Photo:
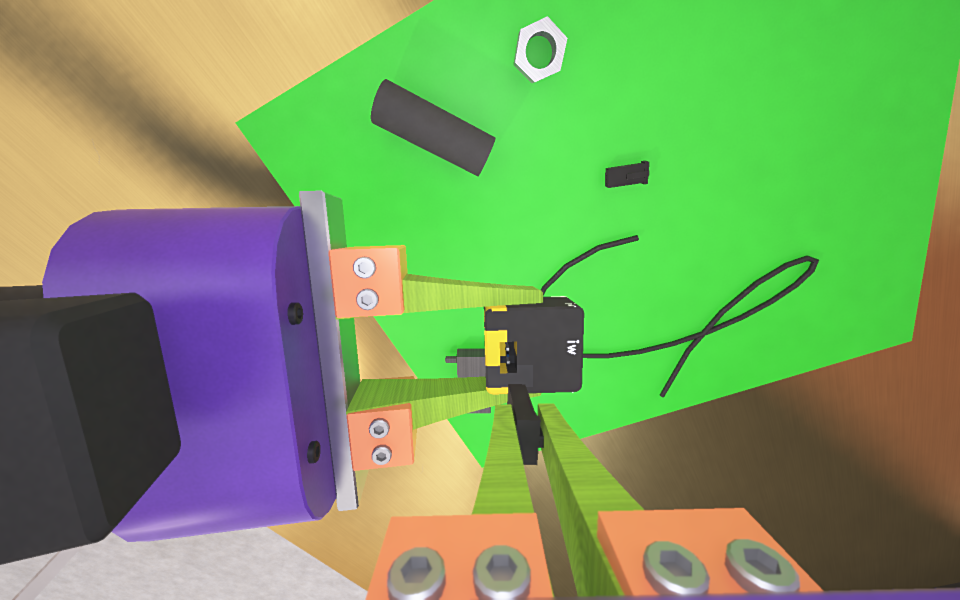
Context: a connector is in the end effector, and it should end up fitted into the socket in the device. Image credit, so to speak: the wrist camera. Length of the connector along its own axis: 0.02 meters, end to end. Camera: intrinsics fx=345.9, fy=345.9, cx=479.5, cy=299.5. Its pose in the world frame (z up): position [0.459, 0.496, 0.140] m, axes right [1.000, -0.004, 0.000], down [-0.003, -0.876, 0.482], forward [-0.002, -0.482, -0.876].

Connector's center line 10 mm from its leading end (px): (520, 418)
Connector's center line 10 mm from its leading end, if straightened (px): (519, 419)
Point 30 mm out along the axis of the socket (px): (520, 411)

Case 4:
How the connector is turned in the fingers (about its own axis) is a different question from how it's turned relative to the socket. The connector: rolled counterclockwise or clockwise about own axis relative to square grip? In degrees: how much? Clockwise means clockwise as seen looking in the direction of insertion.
4 degrees clockwise

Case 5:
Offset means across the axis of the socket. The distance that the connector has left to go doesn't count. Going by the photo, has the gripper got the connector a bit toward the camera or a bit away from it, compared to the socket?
A bit away from the camera, 9.3 mm.

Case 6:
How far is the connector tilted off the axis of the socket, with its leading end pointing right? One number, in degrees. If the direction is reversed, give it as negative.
-1

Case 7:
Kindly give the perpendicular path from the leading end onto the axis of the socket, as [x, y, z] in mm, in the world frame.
[-1.5, 8.8, -2.8]
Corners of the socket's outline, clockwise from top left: (499, 342), (516, 341), (517, 372), (500, 373)
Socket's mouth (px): (508, 357)

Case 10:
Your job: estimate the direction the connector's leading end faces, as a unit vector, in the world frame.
[-0.03, -0.31, -0.95]

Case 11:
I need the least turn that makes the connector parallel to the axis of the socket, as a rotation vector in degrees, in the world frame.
[0, -1, 0]
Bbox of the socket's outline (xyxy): [499, 341, 517, 373]
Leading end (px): (515, 399)

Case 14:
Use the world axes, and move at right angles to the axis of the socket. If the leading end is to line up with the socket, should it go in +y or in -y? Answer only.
+y

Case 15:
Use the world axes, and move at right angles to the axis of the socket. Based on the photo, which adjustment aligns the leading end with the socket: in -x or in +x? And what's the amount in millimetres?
1.5 mm -x

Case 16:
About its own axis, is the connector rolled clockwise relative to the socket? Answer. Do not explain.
Yes

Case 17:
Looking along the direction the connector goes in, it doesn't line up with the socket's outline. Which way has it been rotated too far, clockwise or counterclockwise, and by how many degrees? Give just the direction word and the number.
clockwise 4
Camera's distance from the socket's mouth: 9.9 cm
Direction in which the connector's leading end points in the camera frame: [-0.03, -0.19, 0.98]

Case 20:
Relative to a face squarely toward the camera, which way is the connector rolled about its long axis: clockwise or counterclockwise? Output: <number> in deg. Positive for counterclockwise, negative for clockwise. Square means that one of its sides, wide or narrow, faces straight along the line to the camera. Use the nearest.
-17
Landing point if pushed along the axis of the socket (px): (513, 388)
